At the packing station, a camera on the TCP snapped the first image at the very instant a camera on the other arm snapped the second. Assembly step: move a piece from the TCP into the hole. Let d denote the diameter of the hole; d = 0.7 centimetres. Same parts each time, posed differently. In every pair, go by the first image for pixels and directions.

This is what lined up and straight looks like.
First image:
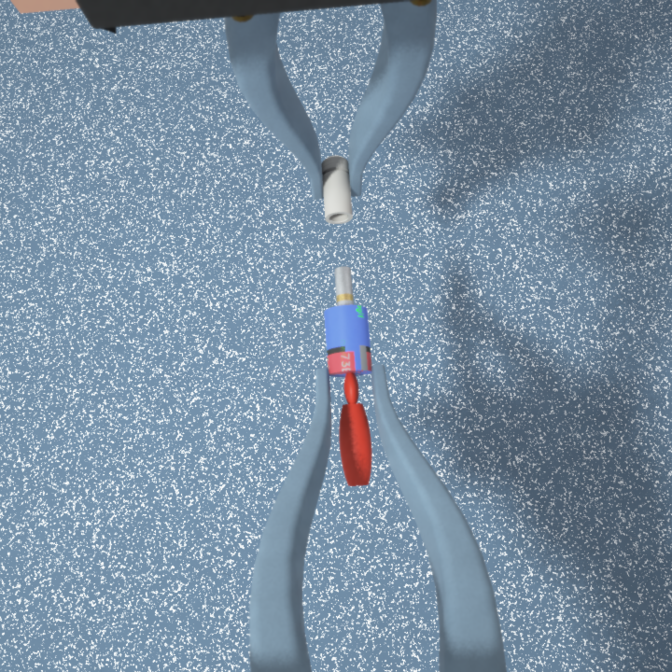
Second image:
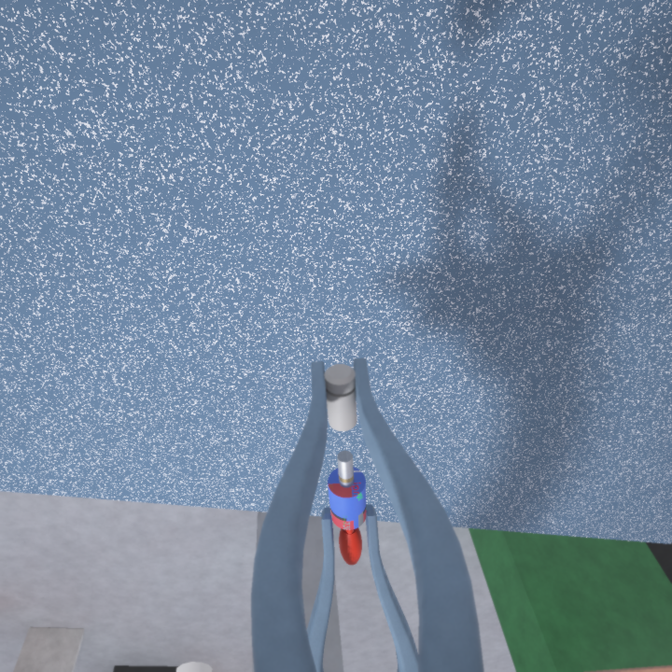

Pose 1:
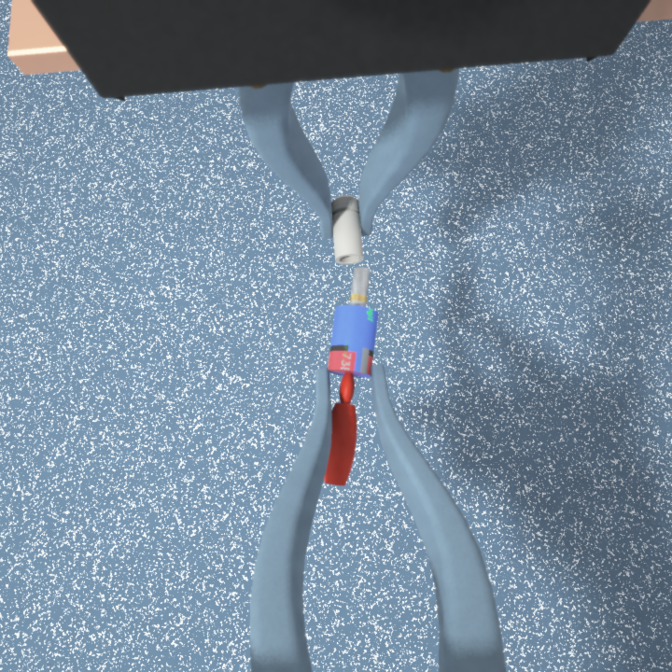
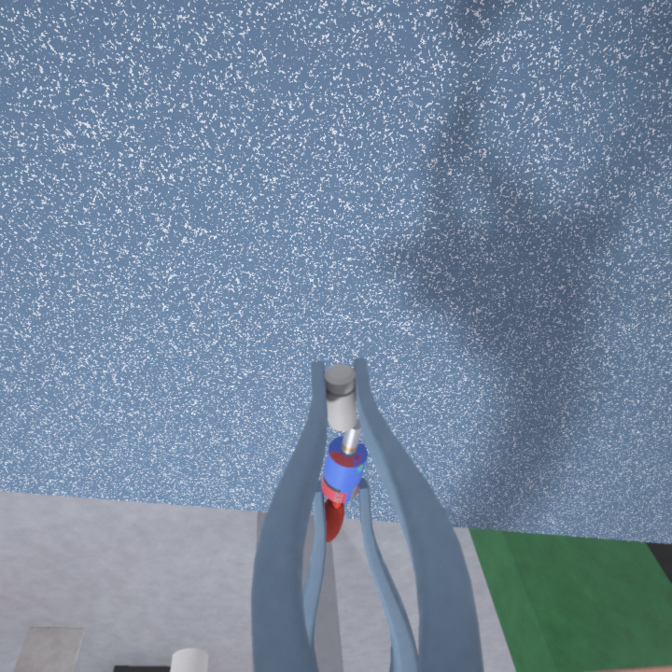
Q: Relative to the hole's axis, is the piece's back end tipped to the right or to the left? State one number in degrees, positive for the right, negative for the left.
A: -11
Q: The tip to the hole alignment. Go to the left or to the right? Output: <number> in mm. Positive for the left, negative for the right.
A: 4.4
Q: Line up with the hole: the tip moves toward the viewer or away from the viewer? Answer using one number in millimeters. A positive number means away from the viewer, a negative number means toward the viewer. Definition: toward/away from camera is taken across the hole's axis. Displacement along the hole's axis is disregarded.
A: -1.7
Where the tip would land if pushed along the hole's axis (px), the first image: [361, 260]

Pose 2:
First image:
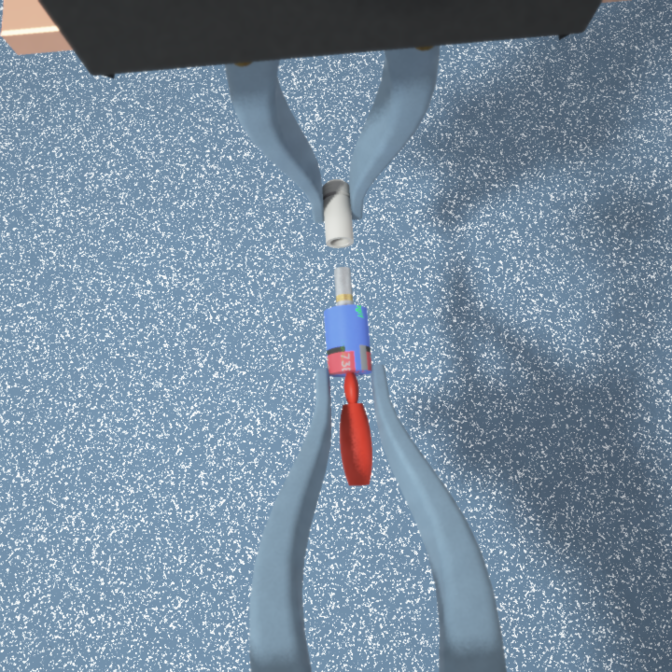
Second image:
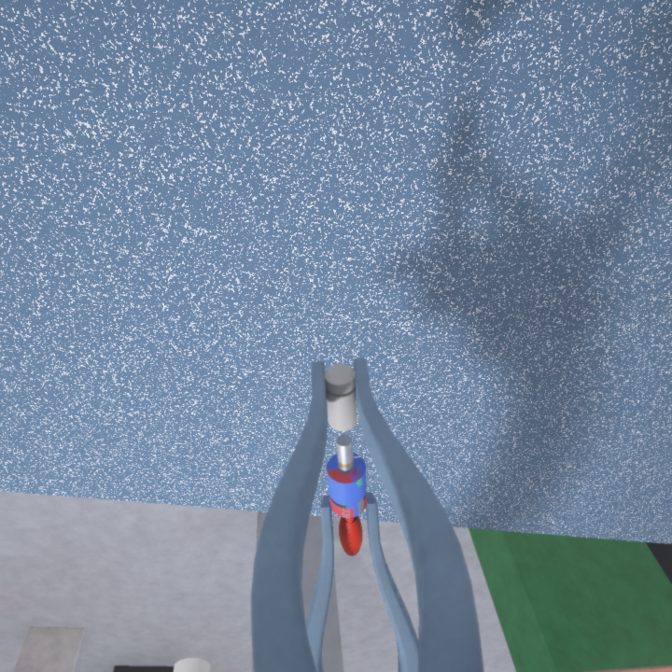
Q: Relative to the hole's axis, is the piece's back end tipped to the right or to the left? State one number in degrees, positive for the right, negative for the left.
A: 0
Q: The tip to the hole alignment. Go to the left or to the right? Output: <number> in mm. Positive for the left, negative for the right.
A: 0.1
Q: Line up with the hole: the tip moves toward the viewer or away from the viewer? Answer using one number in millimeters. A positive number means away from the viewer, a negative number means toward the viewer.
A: 0.2
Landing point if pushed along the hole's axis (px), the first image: [340, 242]
